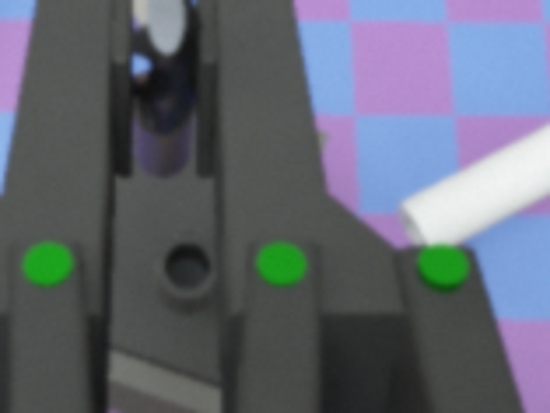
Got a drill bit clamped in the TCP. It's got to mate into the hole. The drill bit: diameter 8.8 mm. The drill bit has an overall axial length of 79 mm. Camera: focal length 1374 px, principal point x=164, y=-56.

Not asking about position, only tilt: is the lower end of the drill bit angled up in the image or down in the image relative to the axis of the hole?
up

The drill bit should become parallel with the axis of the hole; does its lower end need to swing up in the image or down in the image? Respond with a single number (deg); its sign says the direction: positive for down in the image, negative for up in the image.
4
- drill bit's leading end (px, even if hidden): x=163, y=151
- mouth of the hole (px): x=187, y=265
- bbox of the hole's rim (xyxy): [164, 242, 210, 289]
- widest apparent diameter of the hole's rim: 47 px
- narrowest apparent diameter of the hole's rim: 46 px
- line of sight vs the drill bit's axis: 10°
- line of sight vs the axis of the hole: 10°

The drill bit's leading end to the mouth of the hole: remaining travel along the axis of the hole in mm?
Can't tell exactly from nearly end-on: roughly 79 to 111 mm. A look from the side would settle it.
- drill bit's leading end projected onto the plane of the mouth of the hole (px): x=163, y=255
